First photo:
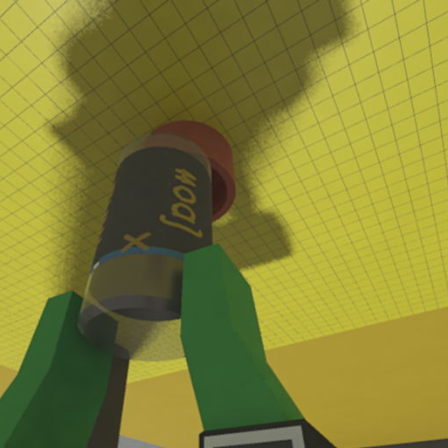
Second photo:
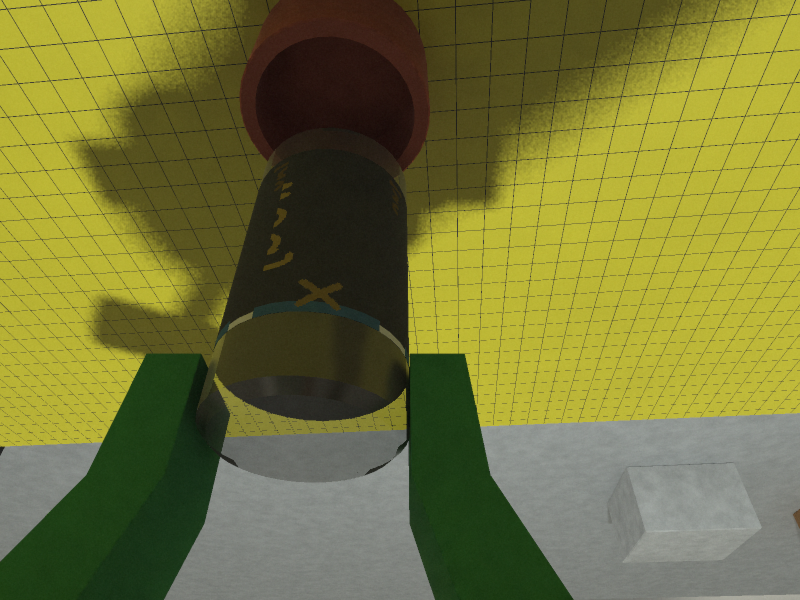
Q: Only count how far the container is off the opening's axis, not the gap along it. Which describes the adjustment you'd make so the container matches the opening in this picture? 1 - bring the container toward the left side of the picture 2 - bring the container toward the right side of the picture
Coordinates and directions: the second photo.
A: 1

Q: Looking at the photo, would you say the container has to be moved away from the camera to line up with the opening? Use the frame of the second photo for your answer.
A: No

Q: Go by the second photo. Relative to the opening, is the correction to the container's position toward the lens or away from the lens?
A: Toward the lens
